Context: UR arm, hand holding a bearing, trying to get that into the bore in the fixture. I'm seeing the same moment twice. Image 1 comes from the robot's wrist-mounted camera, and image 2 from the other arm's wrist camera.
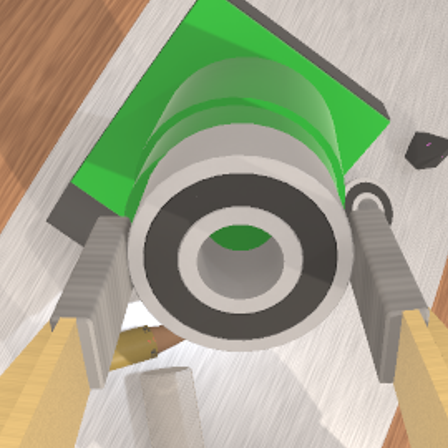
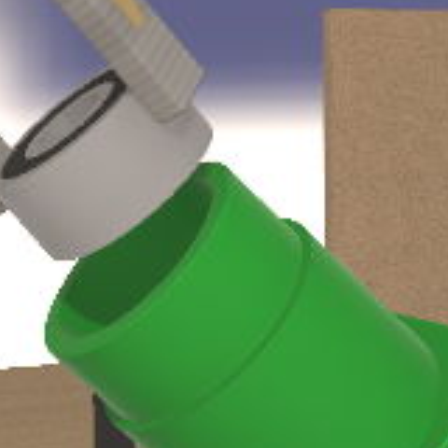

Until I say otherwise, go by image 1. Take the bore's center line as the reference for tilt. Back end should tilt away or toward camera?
away
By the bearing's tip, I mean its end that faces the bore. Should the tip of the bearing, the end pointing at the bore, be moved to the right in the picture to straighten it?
Yes
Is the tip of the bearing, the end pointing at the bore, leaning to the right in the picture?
No
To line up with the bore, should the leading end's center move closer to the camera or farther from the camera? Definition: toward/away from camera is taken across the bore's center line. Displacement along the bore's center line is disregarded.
Farther
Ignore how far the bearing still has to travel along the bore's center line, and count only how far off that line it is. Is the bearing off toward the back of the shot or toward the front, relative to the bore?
Toward the front
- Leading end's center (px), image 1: [240, 218]
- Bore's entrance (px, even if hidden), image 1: [231, 239]
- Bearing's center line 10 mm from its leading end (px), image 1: [240, 240]
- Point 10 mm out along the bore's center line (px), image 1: [227, 264]
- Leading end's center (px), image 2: [128, 190]
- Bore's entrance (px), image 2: [132, 255]
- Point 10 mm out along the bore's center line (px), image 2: [96, 221]
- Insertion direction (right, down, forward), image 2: [0.73, 0.66, 0.21]
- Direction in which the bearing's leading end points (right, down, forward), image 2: [0.65, 0.73, 0.20]
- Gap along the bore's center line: 7.7 mm
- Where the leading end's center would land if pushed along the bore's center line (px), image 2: [155, 216]
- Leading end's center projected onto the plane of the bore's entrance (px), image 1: [243, 200]
